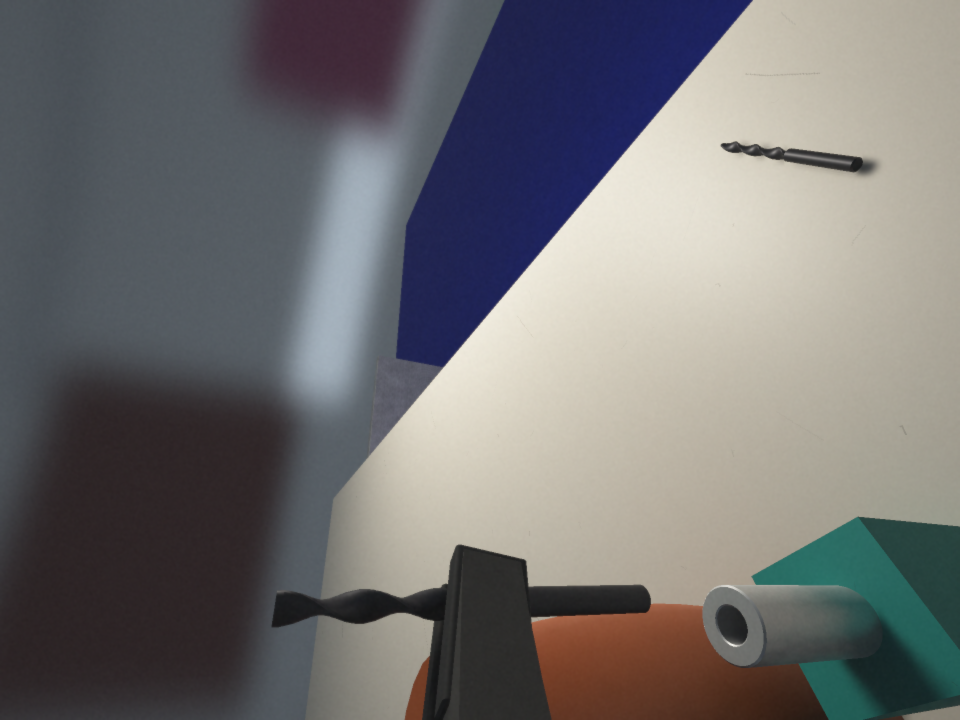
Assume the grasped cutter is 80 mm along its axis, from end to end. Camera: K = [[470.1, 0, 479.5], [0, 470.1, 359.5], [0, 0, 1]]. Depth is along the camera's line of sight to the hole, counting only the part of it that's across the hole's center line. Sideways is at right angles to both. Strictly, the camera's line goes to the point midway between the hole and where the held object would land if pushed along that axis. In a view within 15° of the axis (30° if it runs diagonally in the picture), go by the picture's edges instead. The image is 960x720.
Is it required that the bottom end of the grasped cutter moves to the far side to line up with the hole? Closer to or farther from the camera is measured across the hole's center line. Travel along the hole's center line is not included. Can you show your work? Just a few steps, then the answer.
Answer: Leading end at (644, 598), hole at (731, 625)
Gap along the axis ≈ 13.7 mm
Pushed straight in, it lands at (688, 598)
Its miss has a component of 36.7 px to the far side
Scale that way ≈ 3.47 px/mm
Offset = 36.7 / 3.47 = 10.6 mm
=> No
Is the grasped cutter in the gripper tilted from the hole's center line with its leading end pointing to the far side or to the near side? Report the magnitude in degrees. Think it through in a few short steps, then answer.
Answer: Leading end at (644, 598)
50 mm back along its center line: (436, 604)
If it were straight, that would be at (441, 600)
The difference has a component of 5.4 px to the far side
At about 1.79 px/mm, that's 5.4 / 1.79 = 3.0 mm
Its rear end leans asin(3.0 / 50) = 3° that way, so its leading end points to the near side
=> Near side, 3°
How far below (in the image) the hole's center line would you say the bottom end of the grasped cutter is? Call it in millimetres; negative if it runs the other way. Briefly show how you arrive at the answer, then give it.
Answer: Leading end at (644, 598), hole at (731, 625)
Gap along the axis ≈ 13.7 mm
Pushed straight in, it lands at (688, 598)
Its miss has a component of 28.2 px toward the top of the picture
Scale that way ≈ 5.03 px/mm
Offset = 28.2 / 5.03 = 5.6 mm
=> -5.6
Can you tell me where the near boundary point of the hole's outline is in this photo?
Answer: (746, 625)
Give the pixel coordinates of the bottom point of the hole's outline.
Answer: (735, 645)
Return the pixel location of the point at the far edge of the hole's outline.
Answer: (716, 624)
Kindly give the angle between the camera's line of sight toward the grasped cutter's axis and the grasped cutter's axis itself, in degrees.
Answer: 52°
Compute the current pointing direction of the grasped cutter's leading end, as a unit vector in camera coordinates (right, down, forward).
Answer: [0.93, 0.15, 0.33]
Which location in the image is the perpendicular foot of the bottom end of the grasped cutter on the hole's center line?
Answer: (684, 626)
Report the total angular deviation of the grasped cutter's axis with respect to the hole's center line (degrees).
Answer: 4°
